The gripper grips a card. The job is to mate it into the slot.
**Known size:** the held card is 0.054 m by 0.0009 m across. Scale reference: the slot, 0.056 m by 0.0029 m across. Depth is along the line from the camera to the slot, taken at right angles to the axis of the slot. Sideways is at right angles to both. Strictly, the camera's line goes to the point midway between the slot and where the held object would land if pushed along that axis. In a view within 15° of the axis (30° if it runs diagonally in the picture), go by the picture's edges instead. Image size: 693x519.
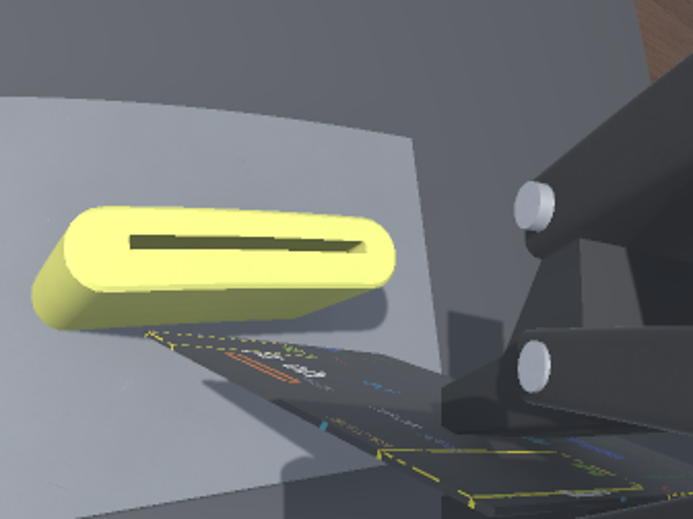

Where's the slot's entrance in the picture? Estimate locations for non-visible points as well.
[257, 243]
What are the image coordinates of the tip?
[273, 343]
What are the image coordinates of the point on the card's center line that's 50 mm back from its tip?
[443, 410]
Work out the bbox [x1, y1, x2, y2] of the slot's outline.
[128, 235, 366, 253]
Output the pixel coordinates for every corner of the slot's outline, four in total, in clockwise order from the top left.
[128, 235], [365, 241], [366, 253], [129, 249]
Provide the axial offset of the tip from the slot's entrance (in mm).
7.7 mm
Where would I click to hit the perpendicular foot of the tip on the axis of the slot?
[274, 232]
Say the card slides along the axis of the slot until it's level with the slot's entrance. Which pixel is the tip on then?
[255, 350]
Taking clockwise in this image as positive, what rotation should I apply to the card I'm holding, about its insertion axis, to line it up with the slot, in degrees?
-8°
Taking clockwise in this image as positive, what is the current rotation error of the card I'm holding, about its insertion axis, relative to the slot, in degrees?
+8°
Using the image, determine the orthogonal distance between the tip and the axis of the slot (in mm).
22.9 mm
